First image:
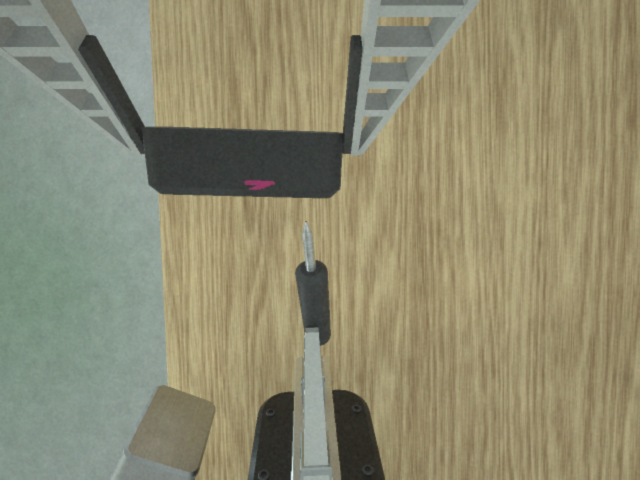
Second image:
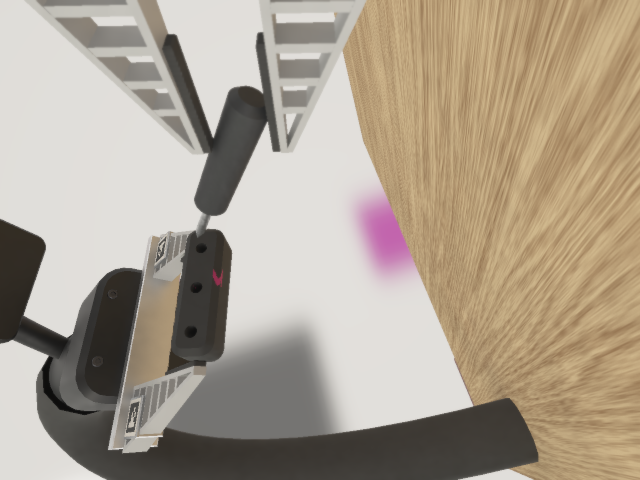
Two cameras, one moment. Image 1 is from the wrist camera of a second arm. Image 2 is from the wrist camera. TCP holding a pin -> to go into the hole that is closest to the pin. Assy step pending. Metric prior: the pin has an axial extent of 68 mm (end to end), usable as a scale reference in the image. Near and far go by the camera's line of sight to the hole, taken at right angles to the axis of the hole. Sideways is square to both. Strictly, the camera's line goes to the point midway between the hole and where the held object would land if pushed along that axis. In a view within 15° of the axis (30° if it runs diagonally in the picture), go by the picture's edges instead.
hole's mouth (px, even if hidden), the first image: (304, 194)
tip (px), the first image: (306, 221)
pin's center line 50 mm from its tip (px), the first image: (315, 313)
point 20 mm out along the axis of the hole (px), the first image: (303, 259)
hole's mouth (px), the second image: (201, 248)
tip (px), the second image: (197, 237)
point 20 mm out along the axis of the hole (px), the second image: (184, 224)
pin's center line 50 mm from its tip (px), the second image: (232, 148)
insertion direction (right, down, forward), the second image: [0.01, 0.45, 0.89]
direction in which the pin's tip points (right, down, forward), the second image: [-0.45, 0.49, 0.75]
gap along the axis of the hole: 8 mm
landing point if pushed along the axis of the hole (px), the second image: (204, 246)
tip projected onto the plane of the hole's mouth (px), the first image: (306, 193)
